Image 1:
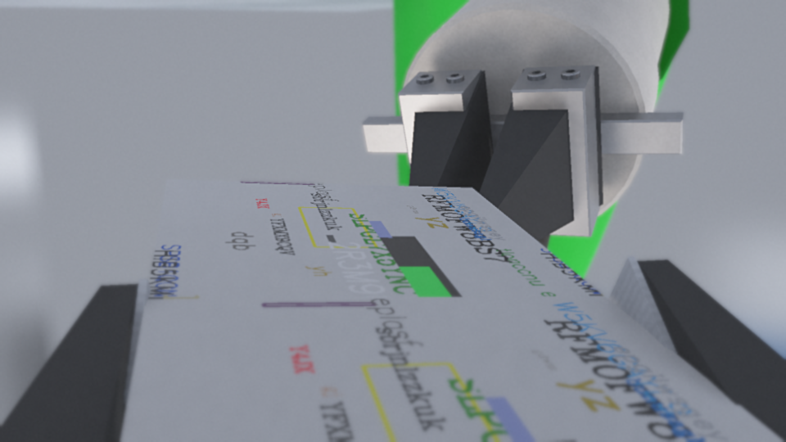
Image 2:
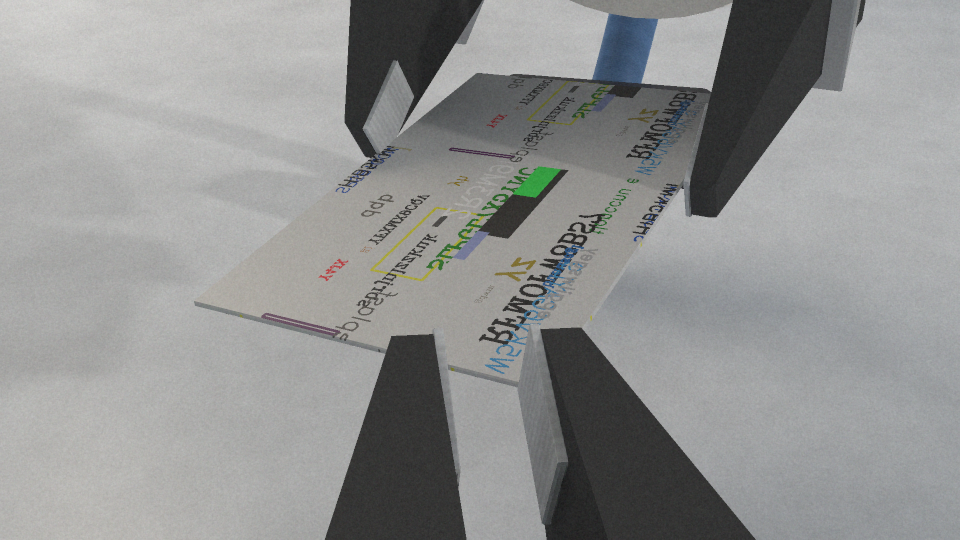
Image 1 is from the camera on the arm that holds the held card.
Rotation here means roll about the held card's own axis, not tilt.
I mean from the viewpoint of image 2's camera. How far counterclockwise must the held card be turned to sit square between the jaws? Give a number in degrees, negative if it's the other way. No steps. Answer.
-5
